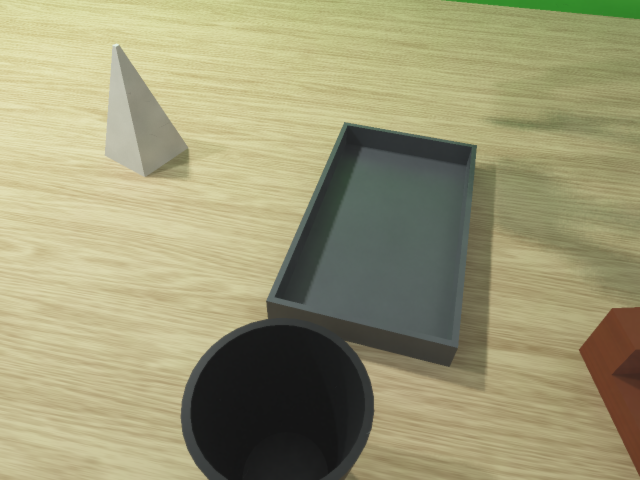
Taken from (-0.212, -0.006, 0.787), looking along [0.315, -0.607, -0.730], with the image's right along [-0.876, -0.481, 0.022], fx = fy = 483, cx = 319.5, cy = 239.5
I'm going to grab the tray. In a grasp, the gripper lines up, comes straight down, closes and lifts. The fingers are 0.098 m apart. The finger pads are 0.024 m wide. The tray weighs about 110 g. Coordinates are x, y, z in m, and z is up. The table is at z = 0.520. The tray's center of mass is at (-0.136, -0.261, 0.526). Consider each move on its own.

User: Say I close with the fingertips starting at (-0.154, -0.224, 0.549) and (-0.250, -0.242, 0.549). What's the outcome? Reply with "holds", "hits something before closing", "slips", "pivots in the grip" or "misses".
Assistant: misses

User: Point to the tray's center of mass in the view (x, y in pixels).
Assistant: (386, 226)

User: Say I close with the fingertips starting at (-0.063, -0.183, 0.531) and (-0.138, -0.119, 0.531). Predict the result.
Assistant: A finger hits the cup on the way in.

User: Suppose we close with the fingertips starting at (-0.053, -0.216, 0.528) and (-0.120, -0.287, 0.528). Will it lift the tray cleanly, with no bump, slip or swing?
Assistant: Yes

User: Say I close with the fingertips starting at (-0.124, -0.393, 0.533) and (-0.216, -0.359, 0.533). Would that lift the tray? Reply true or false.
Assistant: false

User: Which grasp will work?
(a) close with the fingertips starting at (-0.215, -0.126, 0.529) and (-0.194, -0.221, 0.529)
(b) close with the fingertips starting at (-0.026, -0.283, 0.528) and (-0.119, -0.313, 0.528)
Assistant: (b)

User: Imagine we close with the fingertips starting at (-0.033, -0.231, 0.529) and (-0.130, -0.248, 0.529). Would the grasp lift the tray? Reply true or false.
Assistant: true

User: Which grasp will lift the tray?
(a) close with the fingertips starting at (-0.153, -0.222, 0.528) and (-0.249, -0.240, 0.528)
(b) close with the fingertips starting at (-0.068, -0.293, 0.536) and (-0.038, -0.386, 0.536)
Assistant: (a)
